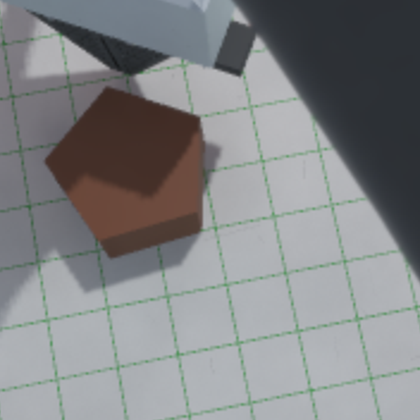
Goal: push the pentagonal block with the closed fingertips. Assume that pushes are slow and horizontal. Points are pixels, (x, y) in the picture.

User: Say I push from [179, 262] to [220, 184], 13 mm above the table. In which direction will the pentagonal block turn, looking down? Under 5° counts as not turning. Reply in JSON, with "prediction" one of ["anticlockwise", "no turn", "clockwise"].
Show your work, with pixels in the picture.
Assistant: In the picture, it goes mostly up.
The center of mass is at [134, 174].
The push's line passes right of the center of mass.
Pushing up, right of the center of mass, turns it counterclockwise.
Answer: {"prediction": "anticlockwise"}
